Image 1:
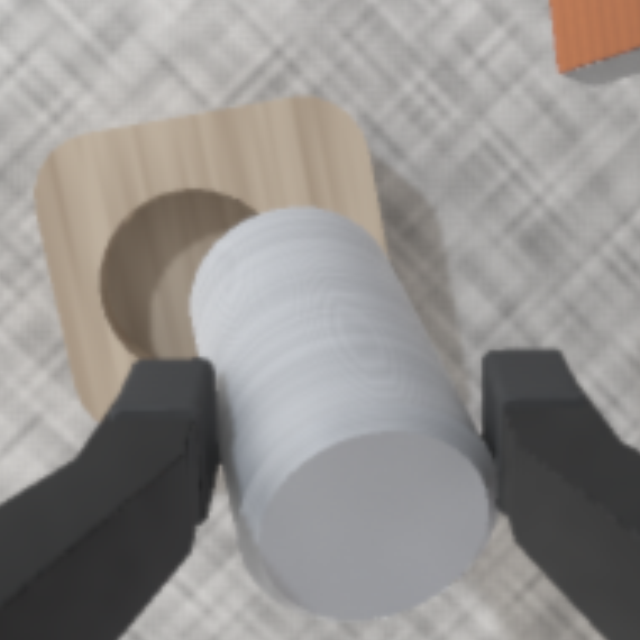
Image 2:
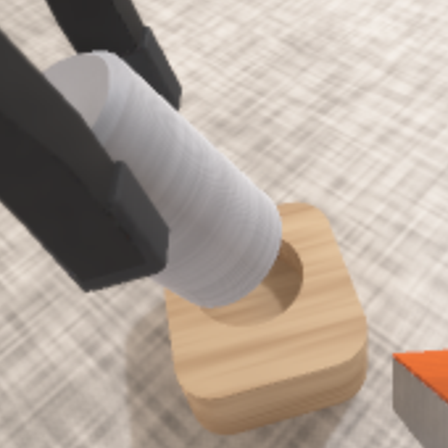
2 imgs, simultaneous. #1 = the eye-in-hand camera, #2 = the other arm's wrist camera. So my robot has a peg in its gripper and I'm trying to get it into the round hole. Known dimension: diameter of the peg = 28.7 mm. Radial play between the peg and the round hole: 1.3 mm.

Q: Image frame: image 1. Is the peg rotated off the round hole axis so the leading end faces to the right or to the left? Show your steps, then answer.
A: Leading end at (291, 295)
50 mm back along its center line: (367, 506)
If it were straight, that would be at (307, 325)
The difference has a component of 62.1 px to the right
At about 9.54 px/mm, that's 62.1 / 9.54 = 6.5 mm
Its tail end leans asin(6.5 / 50) = 7° that way, so its leading end points to the left
=> Left
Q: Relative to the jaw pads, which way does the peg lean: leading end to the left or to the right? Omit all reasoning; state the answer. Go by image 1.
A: Left
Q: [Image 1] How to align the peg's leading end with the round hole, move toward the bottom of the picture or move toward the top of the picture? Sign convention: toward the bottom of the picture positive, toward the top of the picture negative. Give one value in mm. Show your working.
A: Leading end at (291, 295), round hole at (196, 284)
Gap along the axis ≈ 32.7 mm
Pushed straight in, it lands at (285, 284)
Its miss has a component of 0.0 px toward the top of the picture
Scale that way ≈ 6.05 px/mm
Offset = 0.0 / 6.05 = 0.0 mm
=> 0.0
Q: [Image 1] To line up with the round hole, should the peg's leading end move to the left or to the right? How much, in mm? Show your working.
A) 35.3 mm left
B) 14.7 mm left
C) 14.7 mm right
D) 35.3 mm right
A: Leading end at (291, 295), round hole at (196, 284)
Gap along the axis ≈ 32.7 mm
Pushed straight in, it lands at (285, 284)
Its miss has a component of 89.4 px to the right
Scale that way ≈ 6.09 px/mm
Offset = 89.4 / 6.09 = 14.7 mm
=> B
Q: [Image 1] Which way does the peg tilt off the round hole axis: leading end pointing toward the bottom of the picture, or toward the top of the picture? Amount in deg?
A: Up, 24°
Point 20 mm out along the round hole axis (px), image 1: (190, 291)
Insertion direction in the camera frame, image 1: [-0.12, -0.12, 0.99]
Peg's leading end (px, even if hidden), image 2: (230, 248)
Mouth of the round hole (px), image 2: (247, 276)
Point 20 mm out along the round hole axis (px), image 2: (237, 232)
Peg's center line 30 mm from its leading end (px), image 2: (144, 185)
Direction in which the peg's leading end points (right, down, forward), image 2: [0.46, 0.50, 0.74]
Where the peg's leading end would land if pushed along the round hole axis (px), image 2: (248, 323)
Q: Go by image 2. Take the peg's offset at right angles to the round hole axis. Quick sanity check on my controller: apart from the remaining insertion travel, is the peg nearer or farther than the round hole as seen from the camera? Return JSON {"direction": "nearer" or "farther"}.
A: {"direction": "nearer"}
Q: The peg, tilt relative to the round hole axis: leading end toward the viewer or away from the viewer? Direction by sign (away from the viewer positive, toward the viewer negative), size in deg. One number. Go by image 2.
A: 4
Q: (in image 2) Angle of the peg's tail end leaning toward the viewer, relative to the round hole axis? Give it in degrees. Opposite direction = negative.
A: 4
